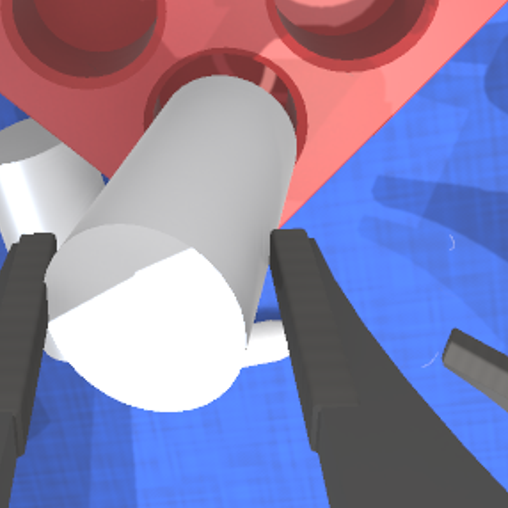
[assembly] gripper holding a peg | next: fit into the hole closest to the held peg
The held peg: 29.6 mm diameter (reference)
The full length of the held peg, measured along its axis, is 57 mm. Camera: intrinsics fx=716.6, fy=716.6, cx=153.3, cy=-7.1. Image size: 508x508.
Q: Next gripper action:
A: Swing the peg's tail end 13.6° right, pivoting on its tip. Shift the peg 2.0 mm toward the camera. Then push it straight in.
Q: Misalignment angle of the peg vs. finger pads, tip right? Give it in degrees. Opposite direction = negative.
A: 17.4
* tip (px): (225, 141)
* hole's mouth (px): (224, 125)
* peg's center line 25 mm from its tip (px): (196, 201)
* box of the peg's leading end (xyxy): [159, 75, 296, 204]
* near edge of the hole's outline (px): (220, 56)
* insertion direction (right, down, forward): [0.07, -0.23, 0.97]
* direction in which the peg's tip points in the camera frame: [0.30, -0.24, 0.92]
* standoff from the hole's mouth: 3.6 mm
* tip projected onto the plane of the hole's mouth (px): (225, 134)
